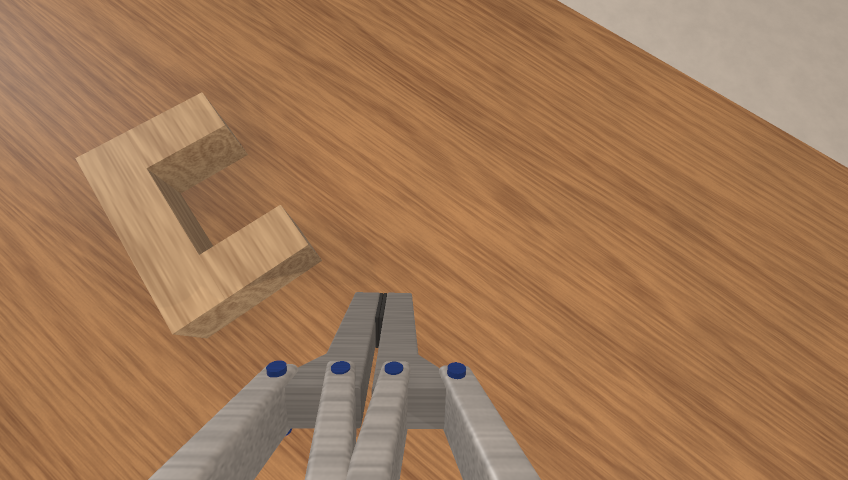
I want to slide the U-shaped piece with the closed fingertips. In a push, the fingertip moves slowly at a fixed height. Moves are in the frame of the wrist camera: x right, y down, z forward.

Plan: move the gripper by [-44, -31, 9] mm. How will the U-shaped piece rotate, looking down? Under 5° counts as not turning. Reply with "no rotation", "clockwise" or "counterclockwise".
counterclockwise

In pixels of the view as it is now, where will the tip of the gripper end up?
[274, 223]

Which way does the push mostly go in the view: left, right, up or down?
left

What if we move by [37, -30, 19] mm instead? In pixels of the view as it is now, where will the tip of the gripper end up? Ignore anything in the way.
[477, 226]

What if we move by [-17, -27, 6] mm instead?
[342, 233]

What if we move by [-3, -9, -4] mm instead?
[374, 284]

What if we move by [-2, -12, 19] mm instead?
[384, 271]
